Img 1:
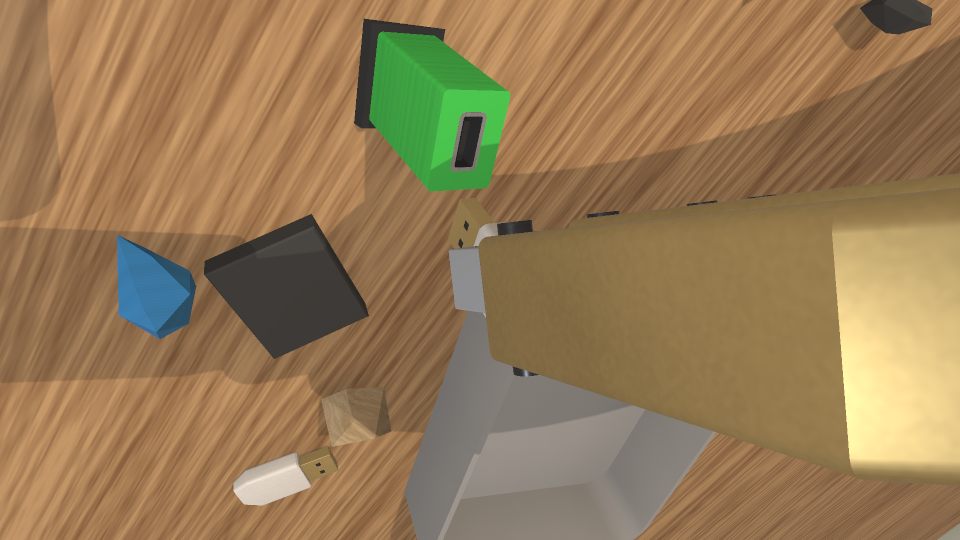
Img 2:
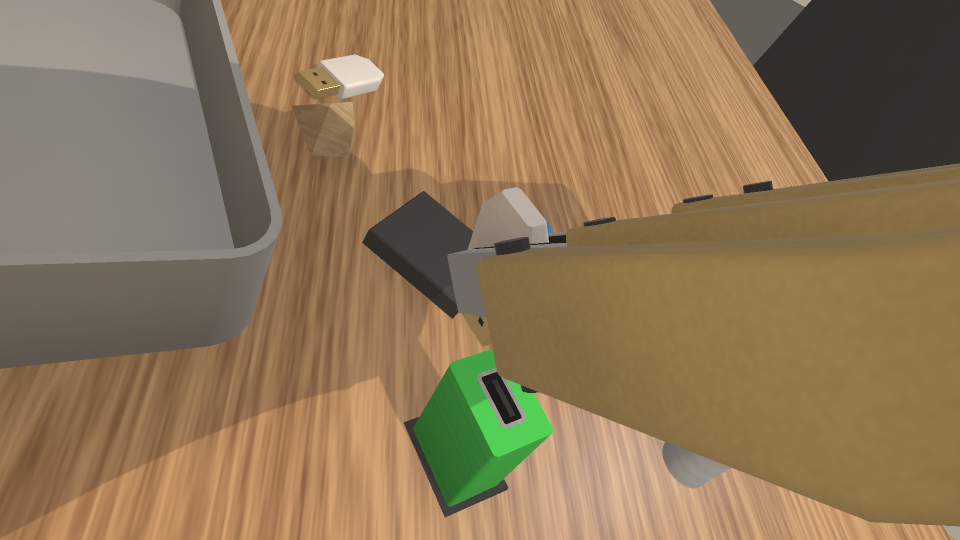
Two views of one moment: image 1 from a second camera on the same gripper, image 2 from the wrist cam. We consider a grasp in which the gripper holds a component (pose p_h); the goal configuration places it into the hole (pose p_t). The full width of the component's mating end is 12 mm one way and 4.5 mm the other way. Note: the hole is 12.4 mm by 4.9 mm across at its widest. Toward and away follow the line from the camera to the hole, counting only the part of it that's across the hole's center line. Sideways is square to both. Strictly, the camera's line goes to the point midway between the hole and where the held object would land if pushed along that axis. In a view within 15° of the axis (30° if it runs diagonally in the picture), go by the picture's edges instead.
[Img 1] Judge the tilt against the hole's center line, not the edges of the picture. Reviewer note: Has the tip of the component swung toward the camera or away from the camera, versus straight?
The tip has swung 5° toward the camera.

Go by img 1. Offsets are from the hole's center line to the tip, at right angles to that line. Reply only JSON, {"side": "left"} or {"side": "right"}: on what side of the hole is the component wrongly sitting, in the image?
{"side": "left"}

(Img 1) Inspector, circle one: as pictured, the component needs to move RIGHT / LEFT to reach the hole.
Right

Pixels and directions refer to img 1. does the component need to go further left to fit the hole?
no

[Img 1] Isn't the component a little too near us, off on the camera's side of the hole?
No

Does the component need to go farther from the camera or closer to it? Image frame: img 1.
Closer to the camera, by 10.8 mm.

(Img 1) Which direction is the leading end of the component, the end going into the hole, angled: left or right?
right
